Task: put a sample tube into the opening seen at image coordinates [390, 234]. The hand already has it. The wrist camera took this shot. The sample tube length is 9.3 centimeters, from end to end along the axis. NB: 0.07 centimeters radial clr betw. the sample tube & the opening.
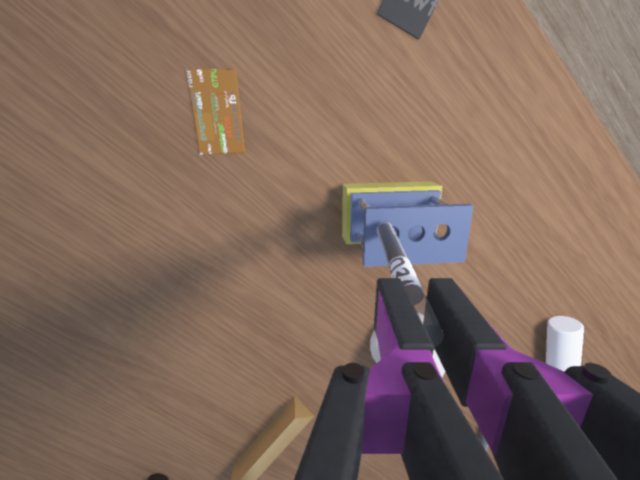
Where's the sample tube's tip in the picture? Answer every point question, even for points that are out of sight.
x=384, y=228
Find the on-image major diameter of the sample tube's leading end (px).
15
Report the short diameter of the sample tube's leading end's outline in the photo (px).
13
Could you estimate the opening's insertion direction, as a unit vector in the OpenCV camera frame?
[-0.09, -0.34, 0.94]
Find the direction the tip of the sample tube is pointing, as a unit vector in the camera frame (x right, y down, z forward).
[0.04, -0.38, 0.93]
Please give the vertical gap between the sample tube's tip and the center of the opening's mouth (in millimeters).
3
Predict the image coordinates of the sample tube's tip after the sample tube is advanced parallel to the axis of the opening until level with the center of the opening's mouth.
x=382, y=226
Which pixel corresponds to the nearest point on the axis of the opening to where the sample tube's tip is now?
x=392, y=236
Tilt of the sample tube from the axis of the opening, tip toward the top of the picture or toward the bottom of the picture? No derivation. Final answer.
Up
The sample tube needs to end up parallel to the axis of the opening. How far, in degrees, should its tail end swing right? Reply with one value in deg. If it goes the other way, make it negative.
7.8
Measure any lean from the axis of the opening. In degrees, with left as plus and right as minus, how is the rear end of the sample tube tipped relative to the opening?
+7.8°
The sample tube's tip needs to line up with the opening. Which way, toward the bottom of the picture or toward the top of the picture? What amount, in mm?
5 mm down
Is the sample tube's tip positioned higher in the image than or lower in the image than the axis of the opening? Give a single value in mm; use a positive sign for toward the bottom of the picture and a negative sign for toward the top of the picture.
-5
